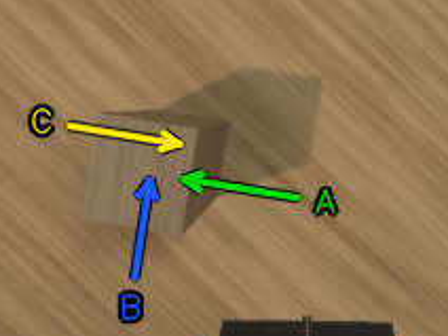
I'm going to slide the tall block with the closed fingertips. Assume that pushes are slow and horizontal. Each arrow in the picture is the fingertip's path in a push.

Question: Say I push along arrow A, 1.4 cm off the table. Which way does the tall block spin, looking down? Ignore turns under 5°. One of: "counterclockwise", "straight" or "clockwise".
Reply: clockwise
